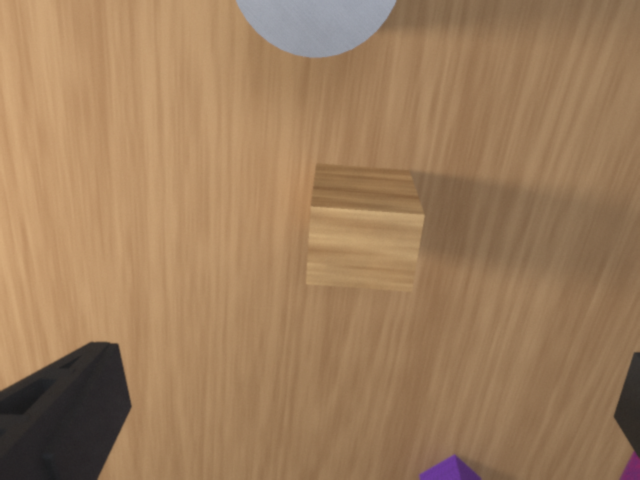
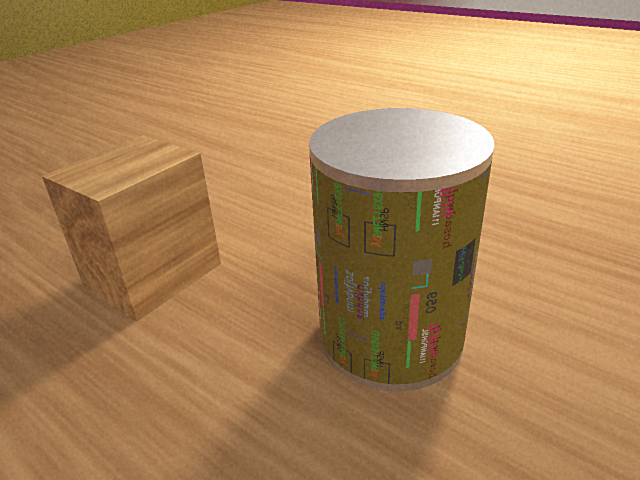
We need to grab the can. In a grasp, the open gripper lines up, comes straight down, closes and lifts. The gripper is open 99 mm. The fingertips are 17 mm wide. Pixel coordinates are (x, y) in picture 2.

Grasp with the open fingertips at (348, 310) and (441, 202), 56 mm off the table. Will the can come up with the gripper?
Yes
